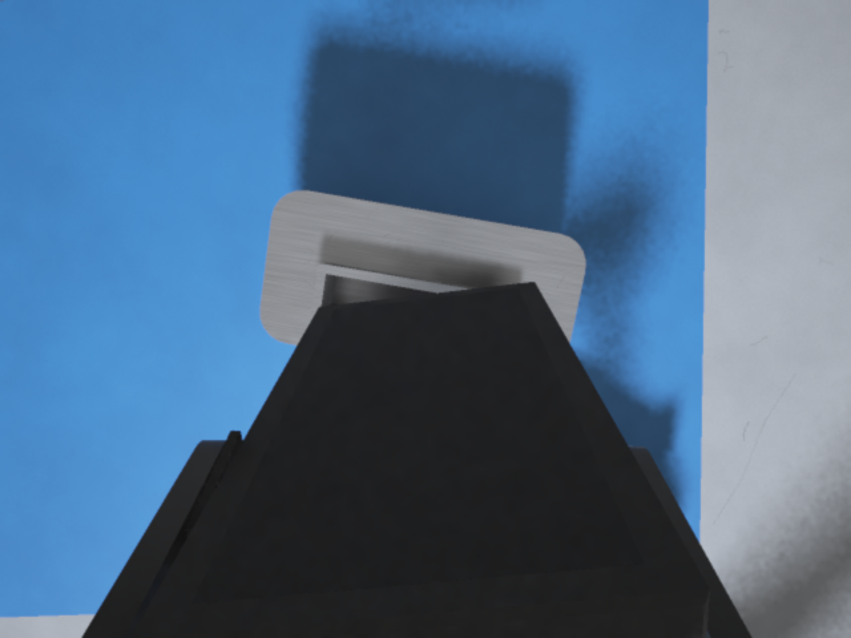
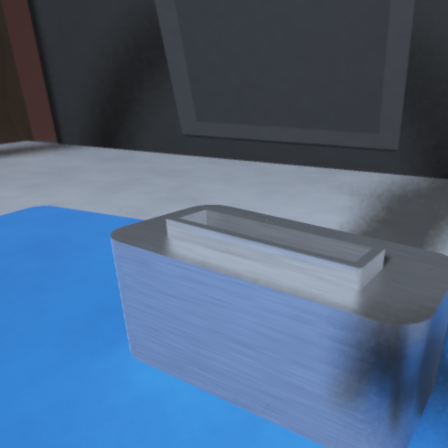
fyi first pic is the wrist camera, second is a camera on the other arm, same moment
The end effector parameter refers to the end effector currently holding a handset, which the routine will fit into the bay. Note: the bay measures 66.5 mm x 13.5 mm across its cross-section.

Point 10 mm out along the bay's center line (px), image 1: (414,312)
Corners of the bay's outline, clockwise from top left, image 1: (325,273), (512,305), (505,342), (320,311)
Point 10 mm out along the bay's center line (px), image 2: (269,201)

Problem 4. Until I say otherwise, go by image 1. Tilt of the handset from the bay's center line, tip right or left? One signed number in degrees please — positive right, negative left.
-1
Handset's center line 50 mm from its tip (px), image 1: (425,394)
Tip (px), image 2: (290,139)
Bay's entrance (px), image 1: (415,308)
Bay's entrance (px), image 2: (269,232)

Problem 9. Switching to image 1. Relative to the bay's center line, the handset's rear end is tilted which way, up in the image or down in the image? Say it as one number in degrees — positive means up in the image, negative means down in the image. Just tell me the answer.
-13

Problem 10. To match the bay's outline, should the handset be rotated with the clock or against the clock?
with

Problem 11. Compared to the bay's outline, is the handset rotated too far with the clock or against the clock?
against
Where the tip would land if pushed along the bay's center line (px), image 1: (430,298)
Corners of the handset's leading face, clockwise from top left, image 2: (187,136), (200,127), (395,141), (393,151)
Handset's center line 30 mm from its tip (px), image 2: (284,20)
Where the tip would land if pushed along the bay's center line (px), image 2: (288,231)

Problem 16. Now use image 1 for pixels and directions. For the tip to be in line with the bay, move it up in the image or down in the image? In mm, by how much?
Down, 3.6 mm

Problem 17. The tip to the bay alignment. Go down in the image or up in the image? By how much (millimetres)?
Down, 3.6 mm
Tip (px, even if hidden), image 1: (427,310)

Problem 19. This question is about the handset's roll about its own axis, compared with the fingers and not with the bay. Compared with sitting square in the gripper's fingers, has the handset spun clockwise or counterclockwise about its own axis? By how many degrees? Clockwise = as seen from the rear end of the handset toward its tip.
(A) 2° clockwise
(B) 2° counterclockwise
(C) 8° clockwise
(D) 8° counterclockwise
D

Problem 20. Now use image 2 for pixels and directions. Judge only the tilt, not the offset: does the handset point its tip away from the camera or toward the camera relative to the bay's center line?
Away

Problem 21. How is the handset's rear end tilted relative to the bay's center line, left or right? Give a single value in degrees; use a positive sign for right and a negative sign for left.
-4

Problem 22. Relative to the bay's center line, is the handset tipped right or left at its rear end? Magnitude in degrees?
Left, 4°
